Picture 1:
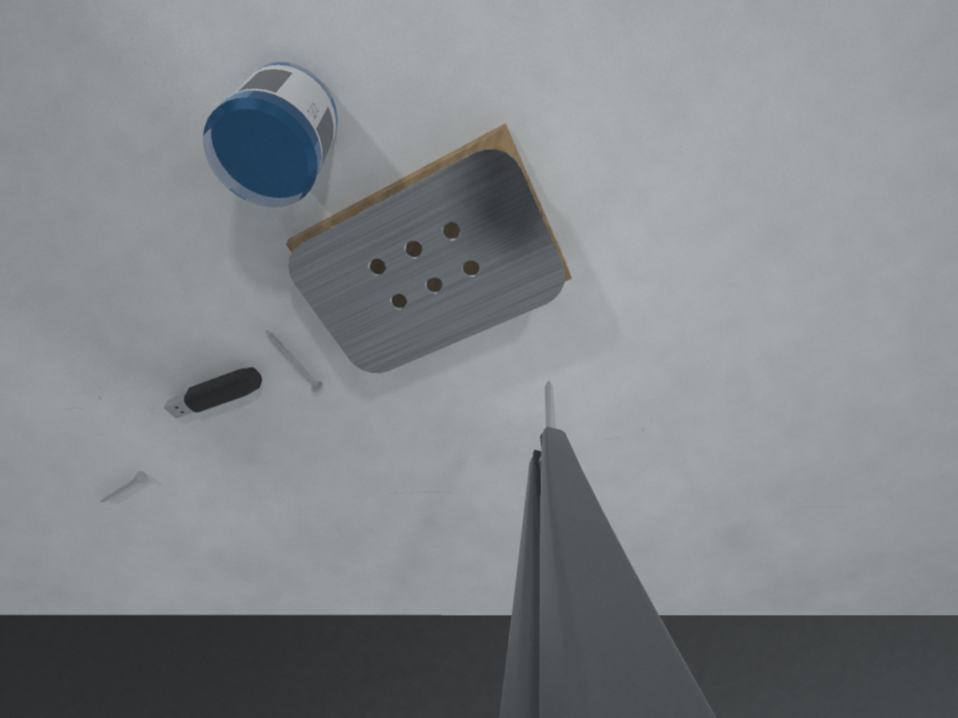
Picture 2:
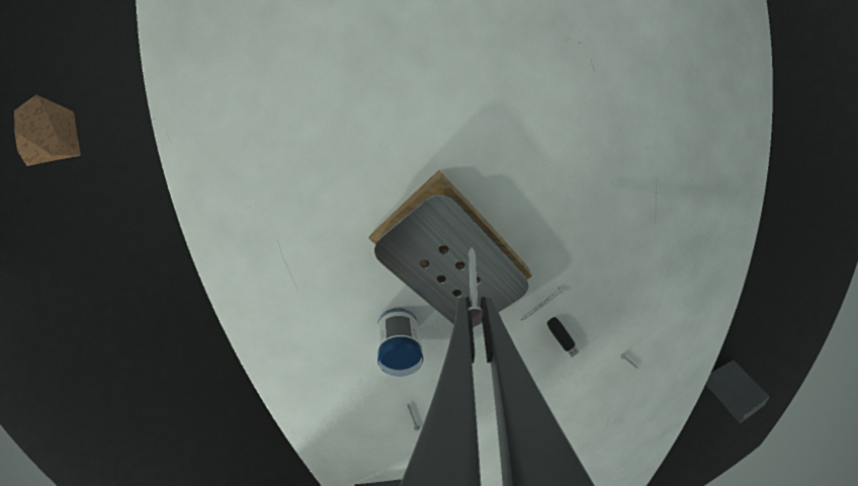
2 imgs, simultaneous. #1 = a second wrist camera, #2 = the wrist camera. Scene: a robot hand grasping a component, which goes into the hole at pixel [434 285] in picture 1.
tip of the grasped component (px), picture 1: (548, 380)
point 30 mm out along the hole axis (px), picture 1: (424, 324)
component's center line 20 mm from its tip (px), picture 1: (550, 419)
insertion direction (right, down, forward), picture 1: [0.03, -0.52, 0.85]
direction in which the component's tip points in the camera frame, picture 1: [0.10, -0.46, 0.88]
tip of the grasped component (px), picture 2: (471, 247)
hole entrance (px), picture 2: (460, 266)
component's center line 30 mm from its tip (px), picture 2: (473, 298)
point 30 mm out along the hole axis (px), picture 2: (462, 299)
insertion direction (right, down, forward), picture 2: [0.03, -0.52, 0.85]
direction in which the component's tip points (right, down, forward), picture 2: [0.07, -0.59, 0.81]
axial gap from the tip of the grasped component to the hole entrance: 42 mm
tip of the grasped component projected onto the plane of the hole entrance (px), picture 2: (465, 204)
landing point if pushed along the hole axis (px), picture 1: (538, 316)
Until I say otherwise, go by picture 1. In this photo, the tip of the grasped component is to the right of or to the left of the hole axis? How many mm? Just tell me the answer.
right, 37 mm
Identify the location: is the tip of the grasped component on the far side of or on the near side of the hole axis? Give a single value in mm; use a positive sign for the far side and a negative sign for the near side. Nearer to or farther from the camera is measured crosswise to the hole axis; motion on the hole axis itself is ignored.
11
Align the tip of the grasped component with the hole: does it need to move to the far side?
no
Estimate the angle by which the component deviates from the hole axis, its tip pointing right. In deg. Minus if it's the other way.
4
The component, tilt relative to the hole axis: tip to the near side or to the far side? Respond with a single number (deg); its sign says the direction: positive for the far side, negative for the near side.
3
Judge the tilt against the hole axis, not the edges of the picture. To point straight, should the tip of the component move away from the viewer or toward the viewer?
toward
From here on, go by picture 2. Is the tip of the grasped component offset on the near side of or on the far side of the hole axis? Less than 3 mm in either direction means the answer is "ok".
near side
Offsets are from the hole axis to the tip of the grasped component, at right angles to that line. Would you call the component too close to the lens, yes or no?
Yes
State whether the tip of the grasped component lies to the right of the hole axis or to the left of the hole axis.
right
